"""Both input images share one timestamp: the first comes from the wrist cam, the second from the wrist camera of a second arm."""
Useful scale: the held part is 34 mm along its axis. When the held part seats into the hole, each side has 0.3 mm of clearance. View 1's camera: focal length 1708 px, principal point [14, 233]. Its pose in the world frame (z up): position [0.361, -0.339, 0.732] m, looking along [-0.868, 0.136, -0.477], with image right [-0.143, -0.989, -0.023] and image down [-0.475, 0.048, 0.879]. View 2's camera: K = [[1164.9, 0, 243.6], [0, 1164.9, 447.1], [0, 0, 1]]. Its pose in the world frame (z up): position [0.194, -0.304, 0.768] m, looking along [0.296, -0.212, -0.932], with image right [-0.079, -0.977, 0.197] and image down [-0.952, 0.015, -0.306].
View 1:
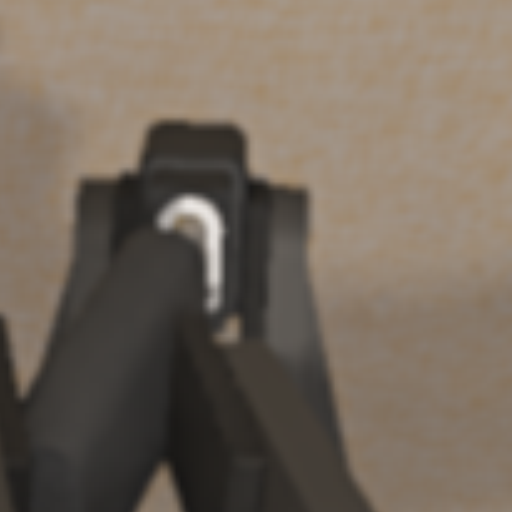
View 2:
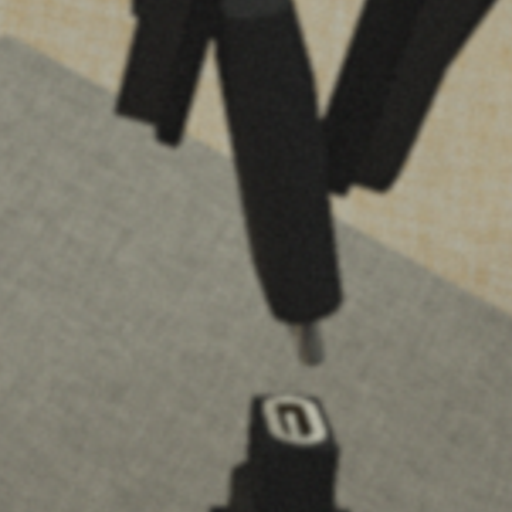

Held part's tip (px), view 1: [197, 260]
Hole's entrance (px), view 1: [187, 262]
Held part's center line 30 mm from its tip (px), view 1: [69, 475]
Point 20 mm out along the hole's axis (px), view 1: [181, 332]
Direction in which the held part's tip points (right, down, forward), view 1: [0.37, -0.47, 0.80]
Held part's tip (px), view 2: [306, 343]
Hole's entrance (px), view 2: [294, 419]
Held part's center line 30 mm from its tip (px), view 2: [259, 44]
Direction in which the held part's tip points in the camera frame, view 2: [0.16, 0.74, 0.66]
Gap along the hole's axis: 7.1 mm
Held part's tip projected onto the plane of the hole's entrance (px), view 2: [299, 410]
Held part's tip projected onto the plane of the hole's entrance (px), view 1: [198, 238]

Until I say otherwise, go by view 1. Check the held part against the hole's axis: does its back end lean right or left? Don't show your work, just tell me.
Left

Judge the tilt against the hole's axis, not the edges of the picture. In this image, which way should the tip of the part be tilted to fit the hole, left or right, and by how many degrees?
Left, 15 degrees

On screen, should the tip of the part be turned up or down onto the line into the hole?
down

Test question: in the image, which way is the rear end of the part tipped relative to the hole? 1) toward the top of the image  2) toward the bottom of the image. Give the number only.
2

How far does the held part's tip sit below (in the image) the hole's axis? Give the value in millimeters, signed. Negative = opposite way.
-2.1

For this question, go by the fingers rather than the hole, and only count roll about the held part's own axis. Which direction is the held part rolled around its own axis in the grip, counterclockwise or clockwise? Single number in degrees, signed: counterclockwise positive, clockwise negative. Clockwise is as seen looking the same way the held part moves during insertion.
+11

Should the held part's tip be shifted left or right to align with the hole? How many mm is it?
Left, 0.9 mm

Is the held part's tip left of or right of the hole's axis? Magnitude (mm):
Right, 0.9 mm

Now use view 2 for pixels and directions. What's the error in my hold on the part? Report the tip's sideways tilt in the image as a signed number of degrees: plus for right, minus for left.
12°

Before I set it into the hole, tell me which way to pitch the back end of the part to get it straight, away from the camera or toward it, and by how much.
Away from the camera by 18°

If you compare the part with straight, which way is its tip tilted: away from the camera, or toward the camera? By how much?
Away from the camera, 18 degrees
